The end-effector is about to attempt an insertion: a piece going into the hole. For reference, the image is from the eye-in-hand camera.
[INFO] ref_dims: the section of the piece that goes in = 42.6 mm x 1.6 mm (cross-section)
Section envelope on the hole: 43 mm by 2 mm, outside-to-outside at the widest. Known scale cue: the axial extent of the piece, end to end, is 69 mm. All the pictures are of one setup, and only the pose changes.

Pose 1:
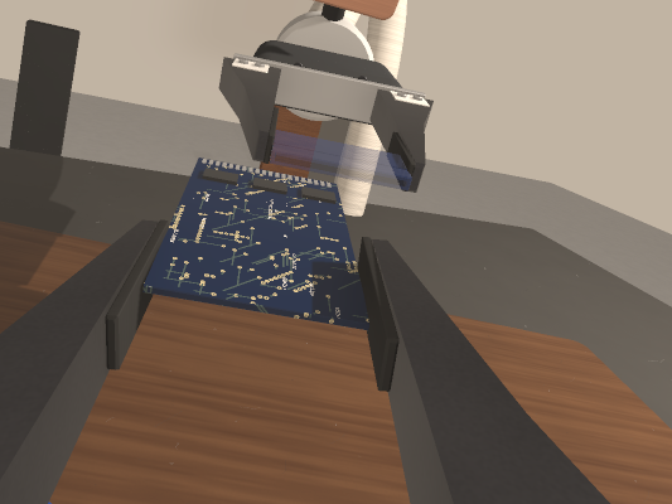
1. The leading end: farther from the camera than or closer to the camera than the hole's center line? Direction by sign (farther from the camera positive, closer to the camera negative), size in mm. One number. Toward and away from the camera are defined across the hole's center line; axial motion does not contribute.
-3.1
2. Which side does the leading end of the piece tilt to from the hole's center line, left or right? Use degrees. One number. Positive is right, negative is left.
-2
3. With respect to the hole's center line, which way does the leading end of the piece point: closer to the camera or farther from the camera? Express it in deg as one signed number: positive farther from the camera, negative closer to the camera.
0
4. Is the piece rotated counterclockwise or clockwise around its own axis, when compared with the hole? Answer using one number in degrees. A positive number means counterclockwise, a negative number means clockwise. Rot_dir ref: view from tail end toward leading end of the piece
0
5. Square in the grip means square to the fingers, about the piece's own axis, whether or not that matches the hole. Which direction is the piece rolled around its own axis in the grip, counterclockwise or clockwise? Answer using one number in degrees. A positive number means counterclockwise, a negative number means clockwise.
-7

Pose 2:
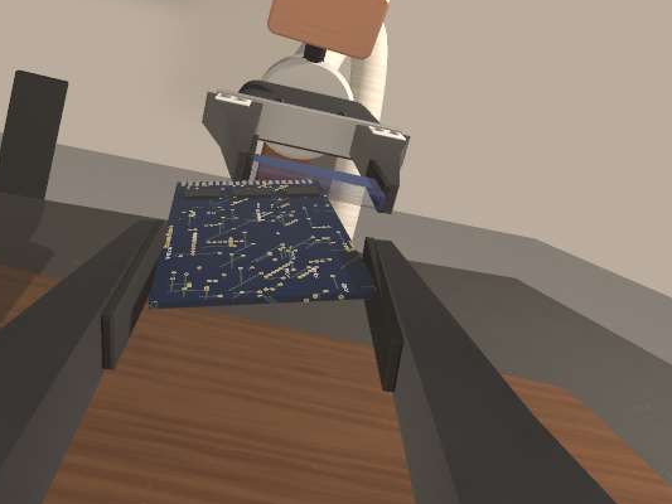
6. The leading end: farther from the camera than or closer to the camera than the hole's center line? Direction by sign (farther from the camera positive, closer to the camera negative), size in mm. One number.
-5.3
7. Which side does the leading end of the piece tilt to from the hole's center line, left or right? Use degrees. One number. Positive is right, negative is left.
-7
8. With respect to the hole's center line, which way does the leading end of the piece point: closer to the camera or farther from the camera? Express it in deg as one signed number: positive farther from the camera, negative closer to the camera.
-2
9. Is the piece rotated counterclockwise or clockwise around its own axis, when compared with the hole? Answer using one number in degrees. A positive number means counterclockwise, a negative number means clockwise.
+12
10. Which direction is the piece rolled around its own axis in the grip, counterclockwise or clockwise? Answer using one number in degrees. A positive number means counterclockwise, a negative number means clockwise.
+4

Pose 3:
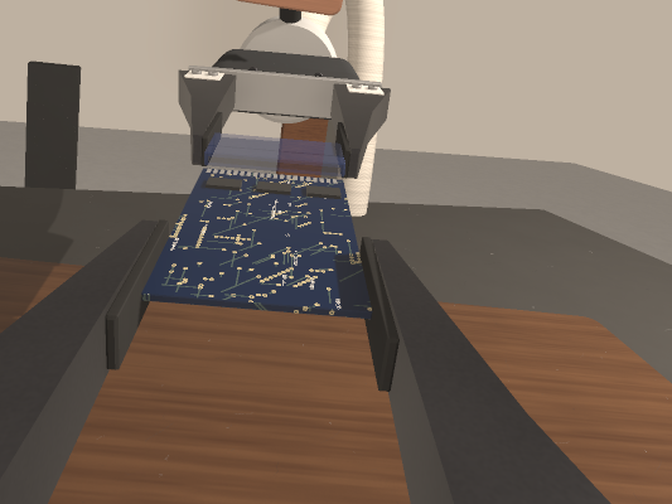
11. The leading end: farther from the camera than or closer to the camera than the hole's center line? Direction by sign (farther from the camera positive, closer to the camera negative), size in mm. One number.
0.0
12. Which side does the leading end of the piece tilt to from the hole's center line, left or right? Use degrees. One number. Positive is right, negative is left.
0
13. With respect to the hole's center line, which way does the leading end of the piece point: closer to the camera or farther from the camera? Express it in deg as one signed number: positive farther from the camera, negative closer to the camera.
0
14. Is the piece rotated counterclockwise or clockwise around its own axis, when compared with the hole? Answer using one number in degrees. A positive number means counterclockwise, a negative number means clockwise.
0
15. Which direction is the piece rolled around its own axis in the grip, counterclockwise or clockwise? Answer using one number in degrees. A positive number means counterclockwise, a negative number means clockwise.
0

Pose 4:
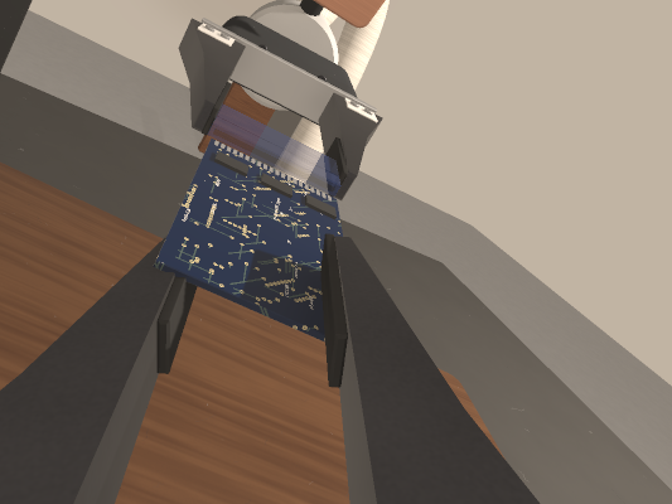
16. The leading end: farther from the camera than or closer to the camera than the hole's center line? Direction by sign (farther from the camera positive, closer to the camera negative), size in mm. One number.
0.0
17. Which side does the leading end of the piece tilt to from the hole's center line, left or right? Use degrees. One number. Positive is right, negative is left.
0
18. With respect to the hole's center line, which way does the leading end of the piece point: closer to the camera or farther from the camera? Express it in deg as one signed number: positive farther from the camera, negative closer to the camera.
0
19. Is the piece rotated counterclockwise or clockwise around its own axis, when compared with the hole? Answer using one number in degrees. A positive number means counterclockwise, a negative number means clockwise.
0
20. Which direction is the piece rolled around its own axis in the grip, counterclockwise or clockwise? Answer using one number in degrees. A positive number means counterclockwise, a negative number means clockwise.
-23

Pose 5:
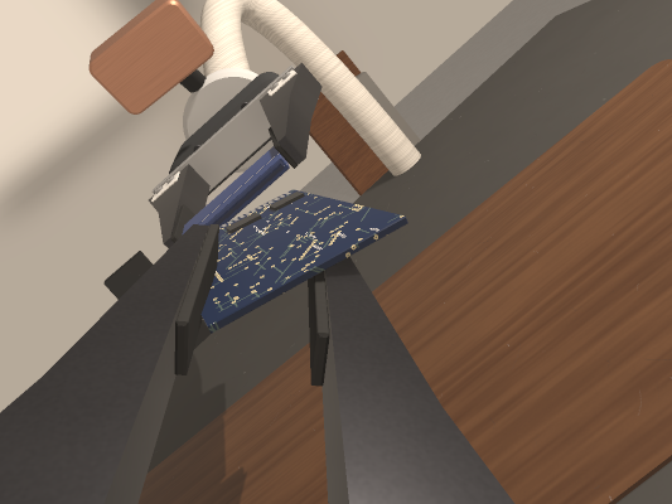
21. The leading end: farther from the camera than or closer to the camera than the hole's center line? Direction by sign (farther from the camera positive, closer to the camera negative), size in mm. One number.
-0.1
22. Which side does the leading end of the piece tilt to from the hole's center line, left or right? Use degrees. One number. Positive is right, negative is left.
-12
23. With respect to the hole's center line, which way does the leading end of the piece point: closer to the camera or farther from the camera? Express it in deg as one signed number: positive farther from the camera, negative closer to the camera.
+12
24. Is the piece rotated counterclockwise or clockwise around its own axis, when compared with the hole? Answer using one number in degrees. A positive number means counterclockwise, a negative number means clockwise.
-19
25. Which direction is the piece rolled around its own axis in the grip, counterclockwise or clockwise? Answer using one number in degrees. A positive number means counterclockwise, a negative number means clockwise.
+30

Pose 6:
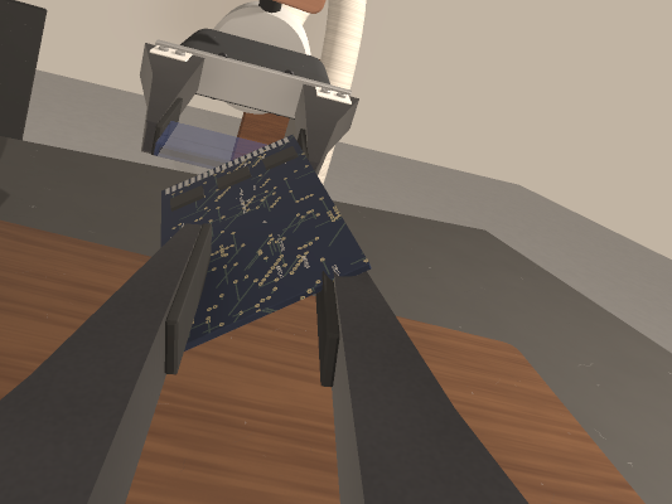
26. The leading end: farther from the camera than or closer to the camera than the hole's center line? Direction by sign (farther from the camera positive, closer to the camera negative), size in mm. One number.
-2.4
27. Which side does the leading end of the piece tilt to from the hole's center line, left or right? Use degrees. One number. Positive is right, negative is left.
-12
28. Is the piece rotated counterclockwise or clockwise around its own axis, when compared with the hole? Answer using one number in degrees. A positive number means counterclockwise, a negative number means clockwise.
+36
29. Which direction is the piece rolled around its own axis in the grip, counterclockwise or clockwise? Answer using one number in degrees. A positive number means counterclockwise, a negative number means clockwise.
+25

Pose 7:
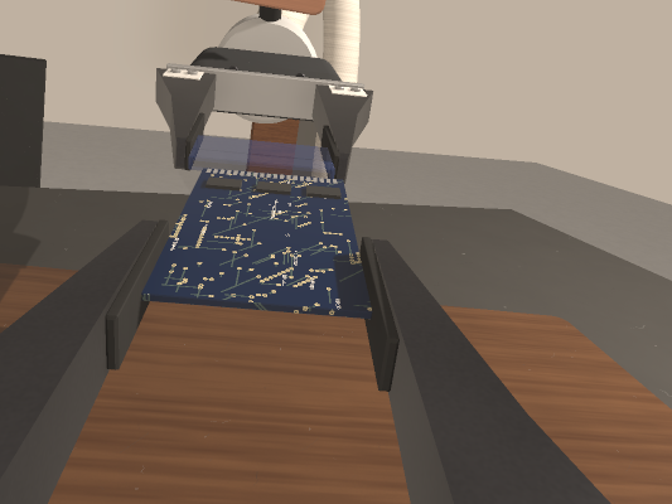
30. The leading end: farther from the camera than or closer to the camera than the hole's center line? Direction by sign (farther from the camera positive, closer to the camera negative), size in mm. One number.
+0.4
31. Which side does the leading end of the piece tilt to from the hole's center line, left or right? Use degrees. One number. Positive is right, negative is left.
+3
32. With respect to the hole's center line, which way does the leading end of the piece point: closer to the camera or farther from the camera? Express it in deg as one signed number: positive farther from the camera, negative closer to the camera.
0
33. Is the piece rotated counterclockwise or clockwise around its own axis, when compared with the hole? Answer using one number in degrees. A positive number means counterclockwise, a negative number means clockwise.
+2
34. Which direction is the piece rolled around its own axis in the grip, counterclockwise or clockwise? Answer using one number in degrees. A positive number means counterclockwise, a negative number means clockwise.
0

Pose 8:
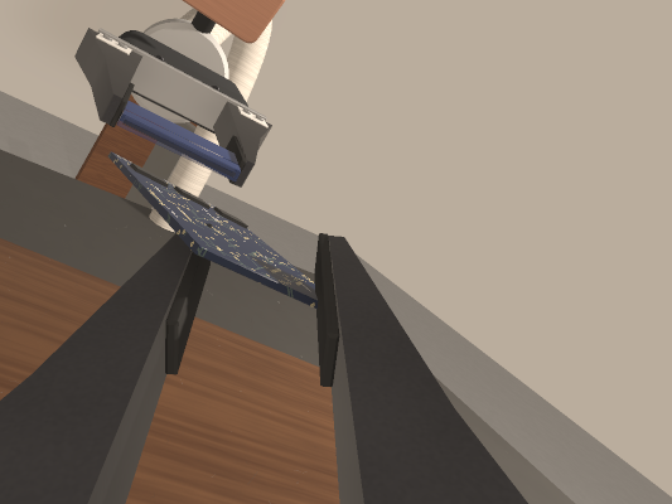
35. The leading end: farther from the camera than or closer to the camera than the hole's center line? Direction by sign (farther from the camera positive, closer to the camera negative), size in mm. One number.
+2.3
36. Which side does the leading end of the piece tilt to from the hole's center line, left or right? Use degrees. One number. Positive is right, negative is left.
-18
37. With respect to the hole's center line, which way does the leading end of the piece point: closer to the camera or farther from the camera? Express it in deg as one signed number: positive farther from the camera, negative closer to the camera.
+2
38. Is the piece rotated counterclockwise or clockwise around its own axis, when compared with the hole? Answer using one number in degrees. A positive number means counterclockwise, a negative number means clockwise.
-6
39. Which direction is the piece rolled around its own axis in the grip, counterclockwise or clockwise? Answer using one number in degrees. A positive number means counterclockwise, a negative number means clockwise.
-31
